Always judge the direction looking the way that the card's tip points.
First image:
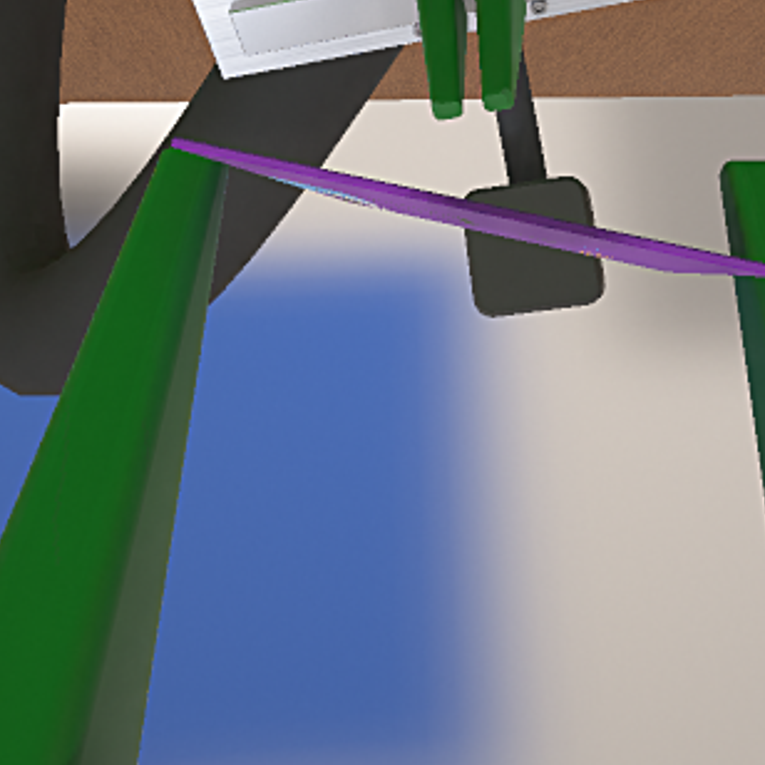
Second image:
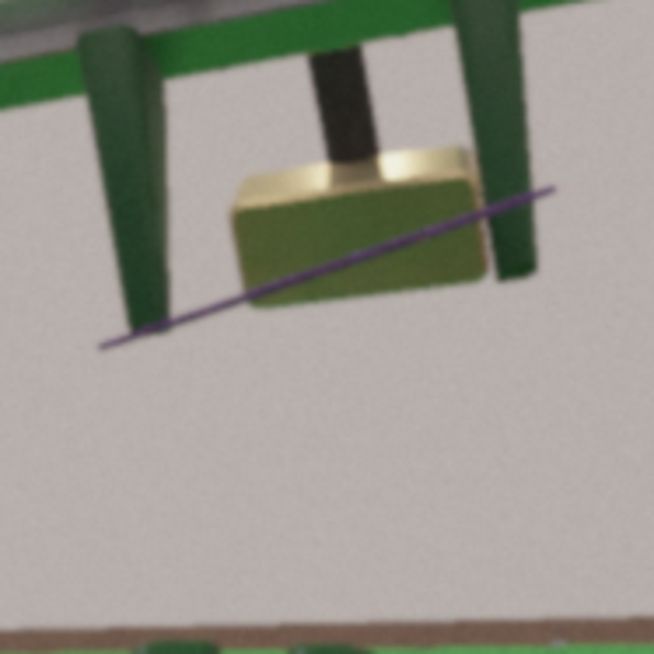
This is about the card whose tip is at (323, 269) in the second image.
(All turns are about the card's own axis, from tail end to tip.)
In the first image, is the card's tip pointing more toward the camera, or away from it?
Away

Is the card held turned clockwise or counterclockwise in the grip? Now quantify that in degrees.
Clockwise, 10°
